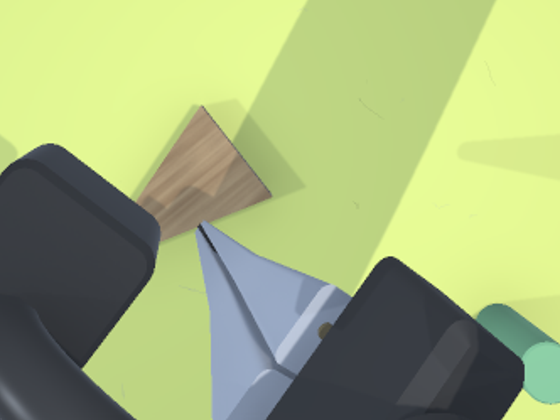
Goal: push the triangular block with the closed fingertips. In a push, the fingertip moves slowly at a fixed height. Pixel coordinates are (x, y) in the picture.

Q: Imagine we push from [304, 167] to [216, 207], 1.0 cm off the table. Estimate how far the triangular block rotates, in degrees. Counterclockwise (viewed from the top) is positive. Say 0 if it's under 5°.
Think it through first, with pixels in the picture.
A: In the picture, it goes mostly left.
The center of mass is at [189, 188].
The push's line passes below the center of mass.
Pushing left, below the center of mass, turns it clockwise.
Answer: -22
